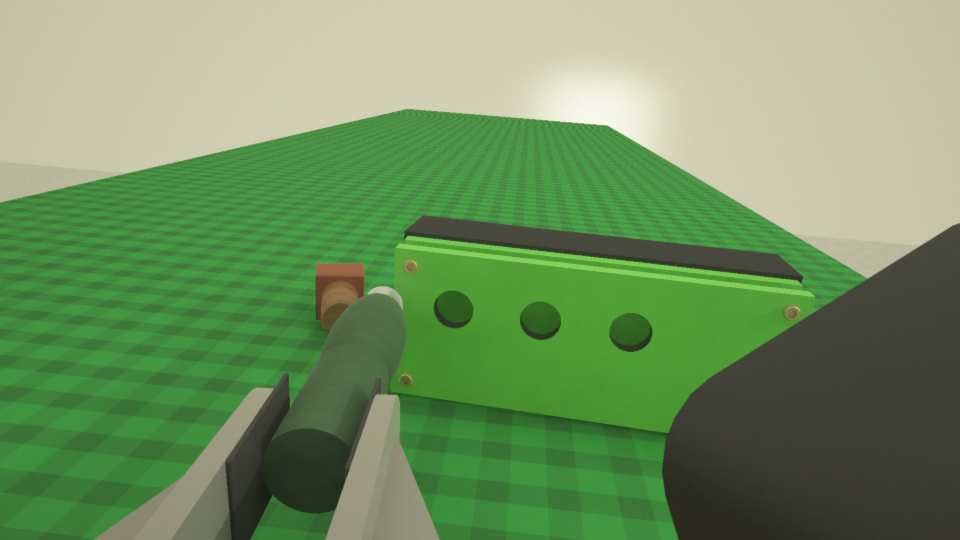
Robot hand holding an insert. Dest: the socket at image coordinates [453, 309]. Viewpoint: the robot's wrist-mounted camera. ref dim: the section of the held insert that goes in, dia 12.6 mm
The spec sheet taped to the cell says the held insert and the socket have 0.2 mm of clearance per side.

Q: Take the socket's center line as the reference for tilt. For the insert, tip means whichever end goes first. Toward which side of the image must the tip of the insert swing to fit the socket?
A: Right
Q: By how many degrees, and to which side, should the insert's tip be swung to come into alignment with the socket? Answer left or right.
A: 8 degrees, right
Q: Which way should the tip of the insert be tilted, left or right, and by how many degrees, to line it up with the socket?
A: Right, 8 degrees
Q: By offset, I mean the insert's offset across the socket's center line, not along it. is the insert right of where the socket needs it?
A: no
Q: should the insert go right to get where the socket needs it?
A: yes
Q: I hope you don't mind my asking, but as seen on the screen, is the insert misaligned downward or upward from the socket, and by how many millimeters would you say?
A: Upward, 1.5 mm
